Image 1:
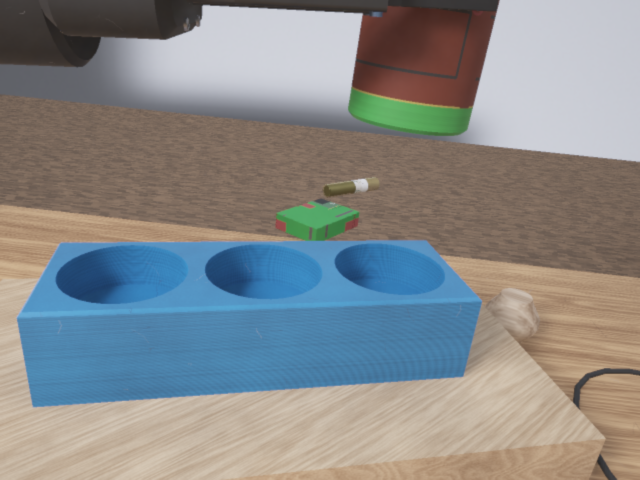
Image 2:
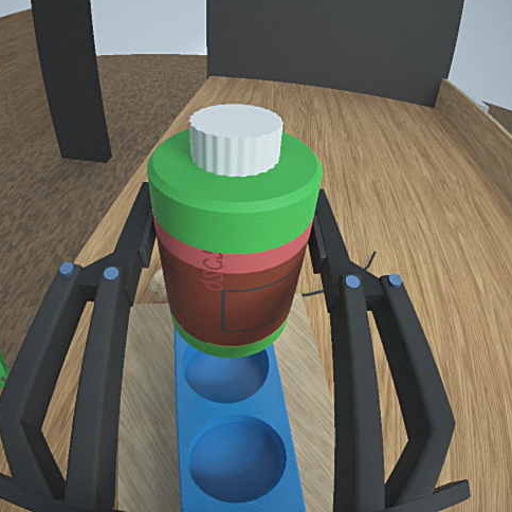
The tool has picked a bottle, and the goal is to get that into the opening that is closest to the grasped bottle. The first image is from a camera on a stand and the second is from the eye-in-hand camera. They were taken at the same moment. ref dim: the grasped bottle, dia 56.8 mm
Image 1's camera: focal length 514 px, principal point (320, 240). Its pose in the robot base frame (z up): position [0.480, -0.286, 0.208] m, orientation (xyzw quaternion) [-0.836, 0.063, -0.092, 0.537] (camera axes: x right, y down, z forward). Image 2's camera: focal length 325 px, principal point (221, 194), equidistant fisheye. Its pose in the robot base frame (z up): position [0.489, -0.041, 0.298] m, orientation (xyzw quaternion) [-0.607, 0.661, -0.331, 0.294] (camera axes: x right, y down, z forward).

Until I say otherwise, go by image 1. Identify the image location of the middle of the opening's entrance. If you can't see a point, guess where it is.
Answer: (389, 266)
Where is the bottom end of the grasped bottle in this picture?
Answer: (406, 122)
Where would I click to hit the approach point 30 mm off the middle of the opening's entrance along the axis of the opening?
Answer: (397, 214)
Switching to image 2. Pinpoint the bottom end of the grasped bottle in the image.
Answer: (229, 308)
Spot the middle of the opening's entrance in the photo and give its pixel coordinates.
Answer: (225, 363)
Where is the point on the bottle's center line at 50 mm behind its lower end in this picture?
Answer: (232, 231)
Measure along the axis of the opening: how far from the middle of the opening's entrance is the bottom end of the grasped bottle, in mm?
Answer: 77.0 mm
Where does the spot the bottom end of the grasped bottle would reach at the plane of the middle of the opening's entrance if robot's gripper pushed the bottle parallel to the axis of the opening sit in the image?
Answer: (225, 367)
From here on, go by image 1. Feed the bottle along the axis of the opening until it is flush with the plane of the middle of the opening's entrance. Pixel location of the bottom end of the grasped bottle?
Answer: (383, 266)
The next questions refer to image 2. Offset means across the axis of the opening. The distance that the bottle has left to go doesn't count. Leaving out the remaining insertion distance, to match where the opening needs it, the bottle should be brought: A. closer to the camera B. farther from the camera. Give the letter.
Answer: B
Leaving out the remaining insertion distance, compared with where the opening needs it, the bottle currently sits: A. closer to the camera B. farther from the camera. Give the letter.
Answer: A
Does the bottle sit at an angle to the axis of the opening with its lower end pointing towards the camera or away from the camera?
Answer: towards
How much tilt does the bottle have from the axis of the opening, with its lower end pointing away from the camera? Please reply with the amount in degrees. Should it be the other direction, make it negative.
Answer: -3
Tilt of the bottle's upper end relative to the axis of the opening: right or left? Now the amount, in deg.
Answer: left, 1 degree
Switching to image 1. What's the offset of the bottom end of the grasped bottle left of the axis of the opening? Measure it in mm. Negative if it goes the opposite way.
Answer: 3.0
